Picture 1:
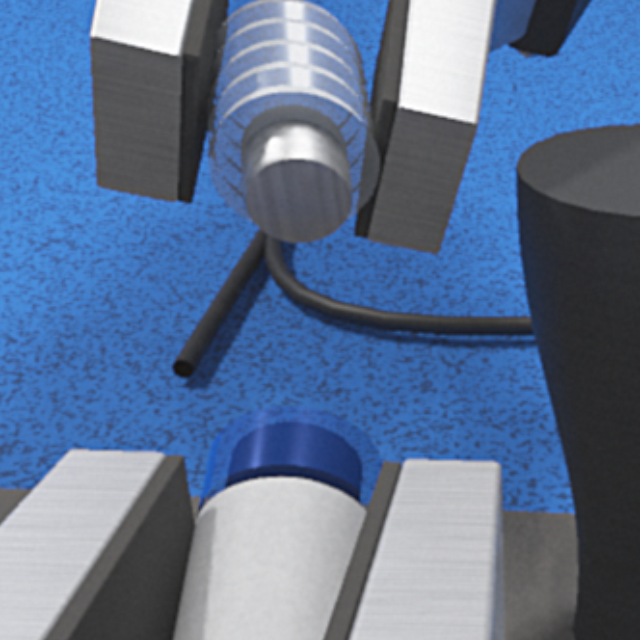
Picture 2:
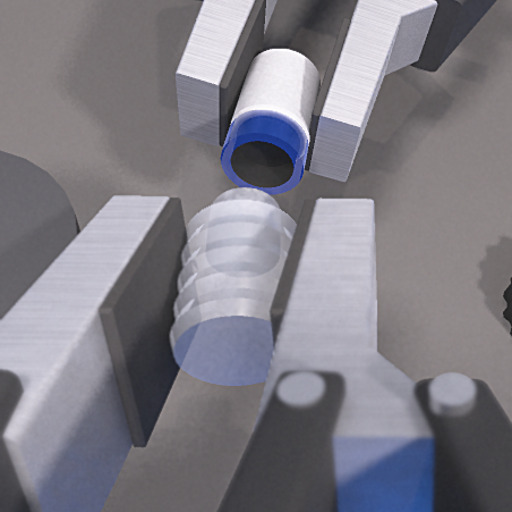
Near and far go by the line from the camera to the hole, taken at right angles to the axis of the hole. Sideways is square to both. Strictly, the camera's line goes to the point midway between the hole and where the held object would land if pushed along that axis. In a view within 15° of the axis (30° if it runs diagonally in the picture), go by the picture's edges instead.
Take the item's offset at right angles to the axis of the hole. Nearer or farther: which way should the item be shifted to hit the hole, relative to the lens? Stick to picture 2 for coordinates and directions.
Farther
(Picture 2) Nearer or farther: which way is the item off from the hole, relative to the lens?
Nearer
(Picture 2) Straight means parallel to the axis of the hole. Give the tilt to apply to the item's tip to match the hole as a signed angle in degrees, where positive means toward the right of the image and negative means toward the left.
+7°
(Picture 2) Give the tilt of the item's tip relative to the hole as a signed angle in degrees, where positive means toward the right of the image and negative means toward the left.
-7°
